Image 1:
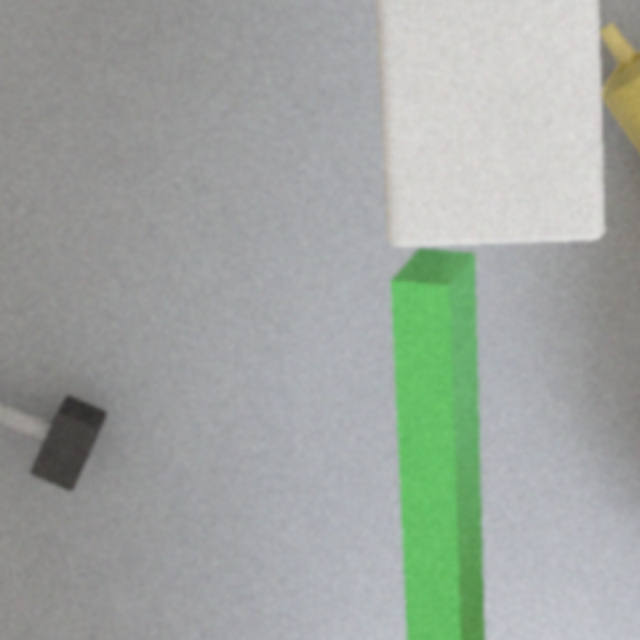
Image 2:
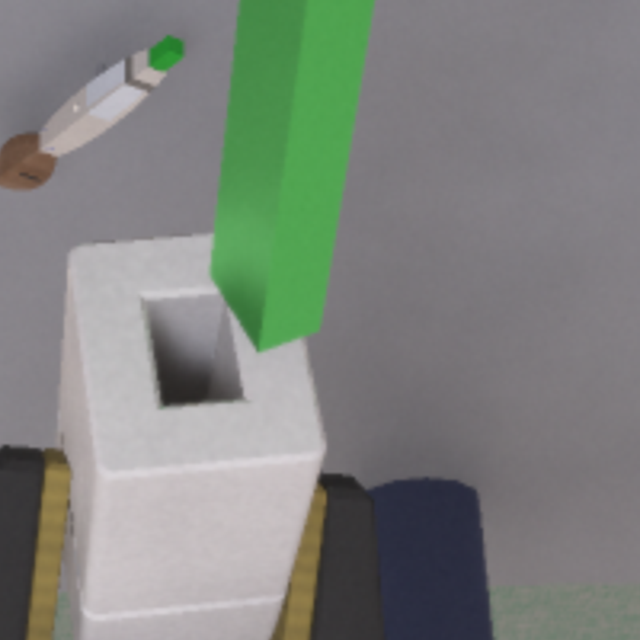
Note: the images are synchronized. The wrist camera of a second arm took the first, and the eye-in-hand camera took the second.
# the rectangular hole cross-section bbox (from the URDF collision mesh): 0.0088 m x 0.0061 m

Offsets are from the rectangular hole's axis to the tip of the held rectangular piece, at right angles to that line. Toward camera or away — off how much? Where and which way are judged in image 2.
2.3 mm away from the camera.
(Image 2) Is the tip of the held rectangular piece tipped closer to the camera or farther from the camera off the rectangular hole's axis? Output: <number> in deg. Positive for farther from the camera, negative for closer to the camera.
-8
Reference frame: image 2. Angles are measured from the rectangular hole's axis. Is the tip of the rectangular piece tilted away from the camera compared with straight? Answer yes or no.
no
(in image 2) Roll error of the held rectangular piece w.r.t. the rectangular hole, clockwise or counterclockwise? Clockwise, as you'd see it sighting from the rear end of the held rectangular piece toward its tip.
Counterclockwise
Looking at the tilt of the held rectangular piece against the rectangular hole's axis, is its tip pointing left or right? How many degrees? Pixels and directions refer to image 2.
Right, 2°
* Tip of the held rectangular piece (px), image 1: (433, 266)
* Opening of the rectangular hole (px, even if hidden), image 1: (491, 218)
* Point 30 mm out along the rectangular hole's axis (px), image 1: (503, 560)
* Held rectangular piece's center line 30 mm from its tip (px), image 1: (444, 575)
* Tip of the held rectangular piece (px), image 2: (263, 302)
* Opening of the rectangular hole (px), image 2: (194, 345)
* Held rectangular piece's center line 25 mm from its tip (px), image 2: (296, 62)
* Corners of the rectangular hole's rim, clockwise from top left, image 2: (145, 296), (225, 289), (245, 395), (161, 403)
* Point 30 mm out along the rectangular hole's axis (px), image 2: (232, 114)
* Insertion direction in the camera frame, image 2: [-0.05, 0.64, 0.77]
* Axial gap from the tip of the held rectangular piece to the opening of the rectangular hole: 4.1 mm
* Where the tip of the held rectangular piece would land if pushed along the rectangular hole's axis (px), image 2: (258, 330)
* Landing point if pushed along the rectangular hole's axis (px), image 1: (431, 219)
